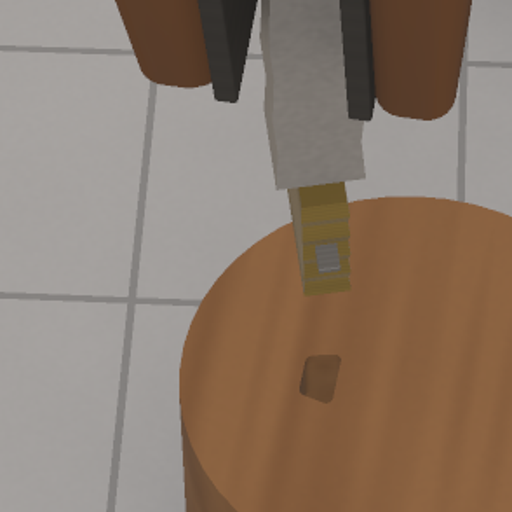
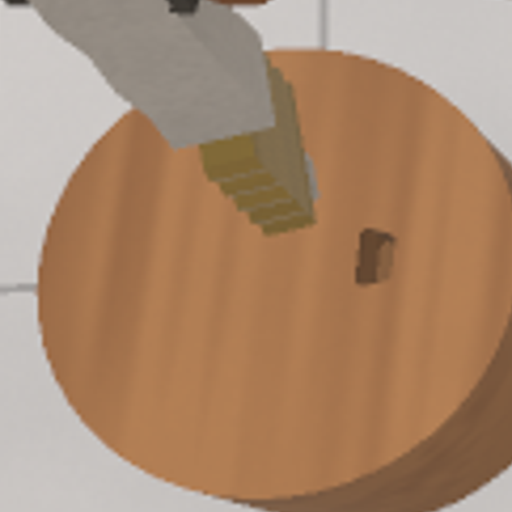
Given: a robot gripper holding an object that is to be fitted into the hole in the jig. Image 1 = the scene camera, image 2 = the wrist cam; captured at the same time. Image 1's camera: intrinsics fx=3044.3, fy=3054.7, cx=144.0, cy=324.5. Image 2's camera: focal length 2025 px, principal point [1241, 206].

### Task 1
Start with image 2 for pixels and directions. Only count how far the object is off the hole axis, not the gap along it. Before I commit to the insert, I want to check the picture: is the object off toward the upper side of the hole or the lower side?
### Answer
It's off toward the upper side in the picture.
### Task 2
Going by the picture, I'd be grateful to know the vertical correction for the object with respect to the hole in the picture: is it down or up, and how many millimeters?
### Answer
Down, 1.6 mm
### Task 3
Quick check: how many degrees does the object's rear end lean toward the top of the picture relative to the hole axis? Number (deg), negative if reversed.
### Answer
7
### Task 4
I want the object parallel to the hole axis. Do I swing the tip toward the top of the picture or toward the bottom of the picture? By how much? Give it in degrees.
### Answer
7° up
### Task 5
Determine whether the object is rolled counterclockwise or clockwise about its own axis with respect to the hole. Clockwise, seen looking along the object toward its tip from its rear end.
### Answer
Counterclockwise
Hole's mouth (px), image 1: [319, 377]
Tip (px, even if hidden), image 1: [318, 262]
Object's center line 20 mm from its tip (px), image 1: [313, 128]
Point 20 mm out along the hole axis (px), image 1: [320, 235]
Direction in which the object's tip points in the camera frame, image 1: [0.07, 0.49, 0.87]
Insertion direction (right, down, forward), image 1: [0.04, 0.58, 0.81]
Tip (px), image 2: [302, 185]
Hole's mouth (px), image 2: [375, 257]
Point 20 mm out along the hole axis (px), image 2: [293, 199]
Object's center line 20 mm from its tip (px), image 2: [206, 78]
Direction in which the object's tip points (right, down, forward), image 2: [-0.10, 0.36, 0.93]
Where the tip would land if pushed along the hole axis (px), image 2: [377, 239]
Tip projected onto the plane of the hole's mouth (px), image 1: [317, 391]
